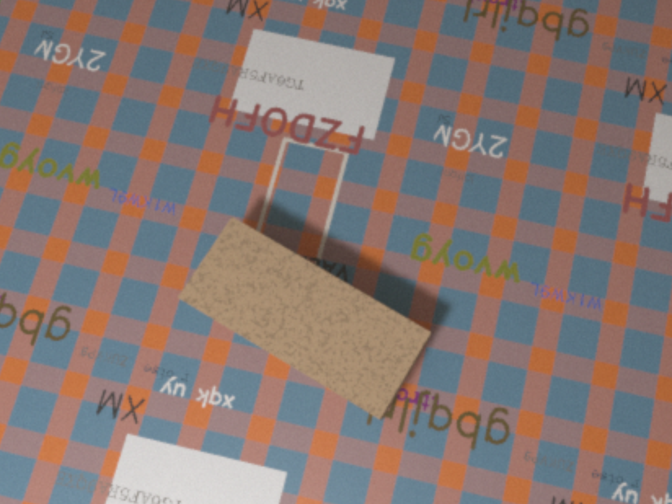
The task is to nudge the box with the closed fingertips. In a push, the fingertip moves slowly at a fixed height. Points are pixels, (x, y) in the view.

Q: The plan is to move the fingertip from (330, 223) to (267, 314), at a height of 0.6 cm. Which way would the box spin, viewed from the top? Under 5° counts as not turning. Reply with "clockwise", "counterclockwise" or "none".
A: counterclockwise
